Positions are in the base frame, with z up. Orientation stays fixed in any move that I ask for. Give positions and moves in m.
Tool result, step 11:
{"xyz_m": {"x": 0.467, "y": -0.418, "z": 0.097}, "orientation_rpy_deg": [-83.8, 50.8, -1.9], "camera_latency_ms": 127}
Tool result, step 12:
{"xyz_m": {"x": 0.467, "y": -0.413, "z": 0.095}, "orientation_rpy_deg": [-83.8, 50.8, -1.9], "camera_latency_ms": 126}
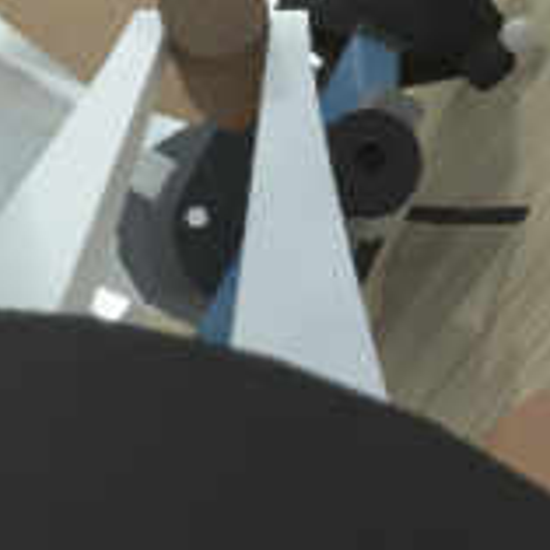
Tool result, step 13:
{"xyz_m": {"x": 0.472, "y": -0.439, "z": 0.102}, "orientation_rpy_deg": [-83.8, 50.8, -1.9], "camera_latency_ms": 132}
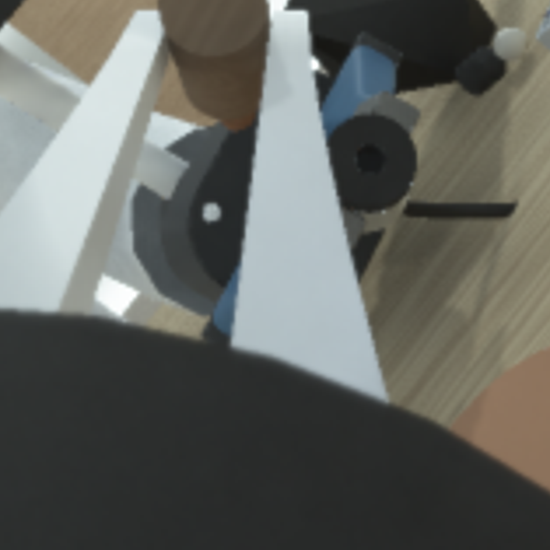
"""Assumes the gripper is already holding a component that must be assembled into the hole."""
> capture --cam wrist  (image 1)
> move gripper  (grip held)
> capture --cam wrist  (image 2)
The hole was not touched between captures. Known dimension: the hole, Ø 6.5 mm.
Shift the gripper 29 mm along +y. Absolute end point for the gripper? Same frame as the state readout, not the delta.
{"x": 0.472, "y": -0.410, "z": 0.102}
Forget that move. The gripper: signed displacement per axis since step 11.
{"x": 0.005, "y": -0.021, "z": 0.005}
